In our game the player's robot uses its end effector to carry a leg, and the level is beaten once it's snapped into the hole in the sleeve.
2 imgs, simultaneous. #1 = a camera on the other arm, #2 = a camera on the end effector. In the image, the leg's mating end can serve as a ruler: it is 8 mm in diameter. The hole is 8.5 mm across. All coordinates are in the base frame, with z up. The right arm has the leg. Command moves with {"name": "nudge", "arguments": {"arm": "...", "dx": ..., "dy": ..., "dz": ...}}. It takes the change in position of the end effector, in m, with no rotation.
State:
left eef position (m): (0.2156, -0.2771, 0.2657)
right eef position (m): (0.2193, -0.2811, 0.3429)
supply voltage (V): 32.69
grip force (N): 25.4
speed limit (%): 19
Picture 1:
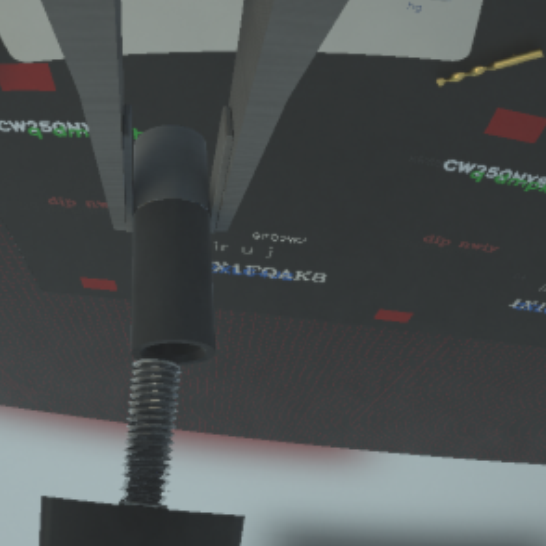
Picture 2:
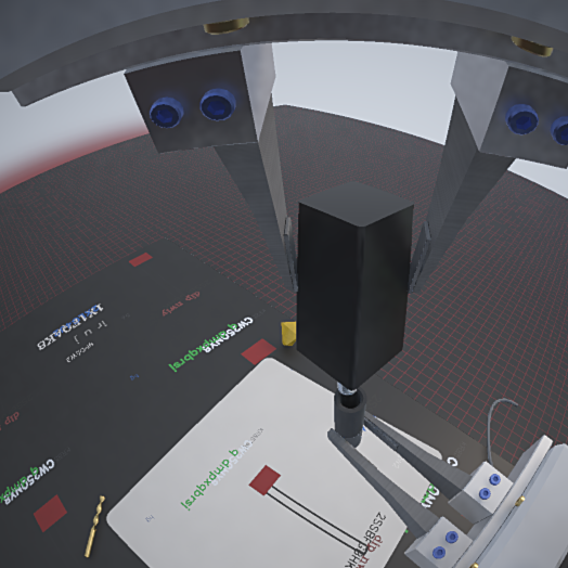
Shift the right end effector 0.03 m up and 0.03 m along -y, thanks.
{"name": "nudge", "arguments": {"arm": "right", "dx": 0.0000, "dy": -0.0300, "dz": 0.0300}}
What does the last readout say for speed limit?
19%
